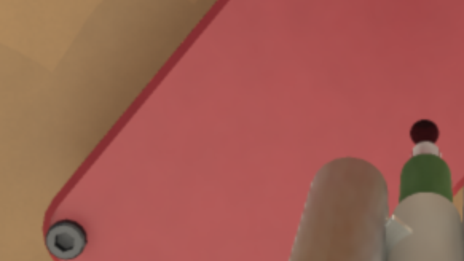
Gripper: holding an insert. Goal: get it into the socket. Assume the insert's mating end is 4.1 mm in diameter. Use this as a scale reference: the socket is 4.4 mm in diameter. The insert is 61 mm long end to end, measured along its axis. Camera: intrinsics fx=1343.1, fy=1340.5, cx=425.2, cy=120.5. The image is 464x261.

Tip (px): (425, 156)
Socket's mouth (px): (424, 133)
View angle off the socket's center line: 16.3°
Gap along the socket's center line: 20.4 mm
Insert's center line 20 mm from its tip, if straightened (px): (425, 205)
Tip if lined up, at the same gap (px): (424, 175)
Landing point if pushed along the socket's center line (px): (425, 115)
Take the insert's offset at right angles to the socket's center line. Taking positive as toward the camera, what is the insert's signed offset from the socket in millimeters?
+2.8 mm
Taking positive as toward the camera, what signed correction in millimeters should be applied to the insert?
-2.8 mm
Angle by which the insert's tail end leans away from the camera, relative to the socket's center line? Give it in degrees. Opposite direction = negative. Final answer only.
-2.0
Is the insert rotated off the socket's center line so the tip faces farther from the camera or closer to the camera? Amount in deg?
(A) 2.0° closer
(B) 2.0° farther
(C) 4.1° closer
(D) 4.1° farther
B
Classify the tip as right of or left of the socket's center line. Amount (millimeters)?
0.2 mm right
